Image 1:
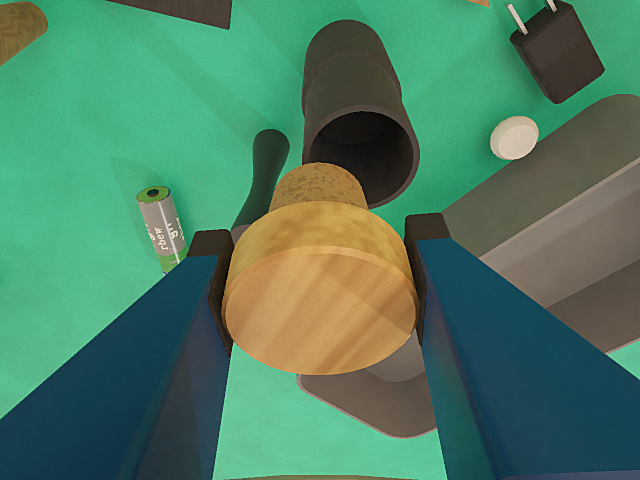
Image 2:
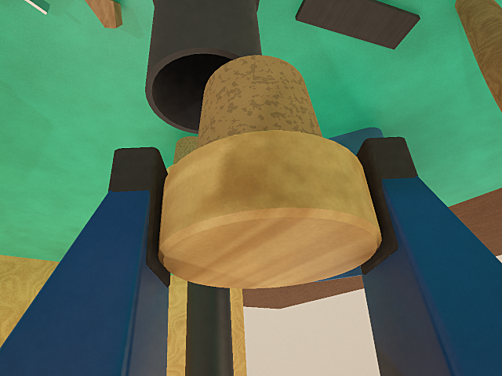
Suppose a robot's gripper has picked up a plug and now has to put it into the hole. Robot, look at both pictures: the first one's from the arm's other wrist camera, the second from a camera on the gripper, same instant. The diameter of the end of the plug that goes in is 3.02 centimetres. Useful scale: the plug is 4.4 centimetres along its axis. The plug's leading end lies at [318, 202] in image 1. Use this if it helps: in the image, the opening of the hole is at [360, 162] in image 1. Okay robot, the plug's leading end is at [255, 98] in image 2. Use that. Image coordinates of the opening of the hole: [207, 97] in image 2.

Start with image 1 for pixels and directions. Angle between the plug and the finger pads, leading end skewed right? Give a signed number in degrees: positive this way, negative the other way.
-1

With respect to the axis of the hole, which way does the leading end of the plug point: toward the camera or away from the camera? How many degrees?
toward, 2°

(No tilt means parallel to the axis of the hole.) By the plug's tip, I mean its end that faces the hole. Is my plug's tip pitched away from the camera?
No.

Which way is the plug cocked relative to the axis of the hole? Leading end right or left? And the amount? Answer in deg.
left, 1°

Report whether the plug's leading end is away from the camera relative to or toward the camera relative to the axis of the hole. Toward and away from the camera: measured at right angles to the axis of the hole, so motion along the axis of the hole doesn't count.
away

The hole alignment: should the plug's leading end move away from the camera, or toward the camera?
toward

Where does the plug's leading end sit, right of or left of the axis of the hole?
left

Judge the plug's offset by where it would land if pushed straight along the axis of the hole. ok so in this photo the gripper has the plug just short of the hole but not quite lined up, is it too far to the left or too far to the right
too far to the left
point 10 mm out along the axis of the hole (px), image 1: [363, 179]
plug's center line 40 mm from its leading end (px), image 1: [320, 308]
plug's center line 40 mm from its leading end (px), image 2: [268, 242]
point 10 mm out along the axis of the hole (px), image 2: [207, 124]
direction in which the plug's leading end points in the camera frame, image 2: [-0.06, -0.86, 0.51]
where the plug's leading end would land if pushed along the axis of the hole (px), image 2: [253, 76]
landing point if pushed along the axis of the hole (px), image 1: [318, 187]

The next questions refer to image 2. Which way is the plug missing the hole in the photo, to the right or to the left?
It's missing it to the right.

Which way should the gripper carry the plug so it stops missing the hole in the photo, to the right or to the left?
It should carry it to the left.
